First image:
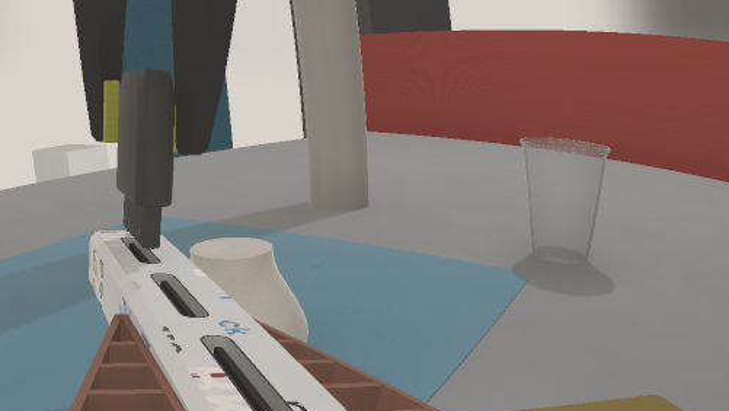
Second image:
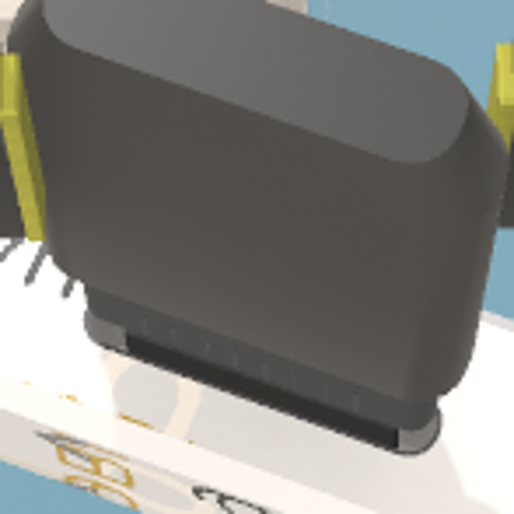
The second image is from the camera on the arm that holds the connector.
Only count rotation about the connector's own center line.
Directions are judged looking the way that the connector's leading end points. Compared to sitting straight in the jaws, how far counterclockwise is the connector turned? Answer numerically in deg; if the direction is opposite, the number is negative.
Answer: -23
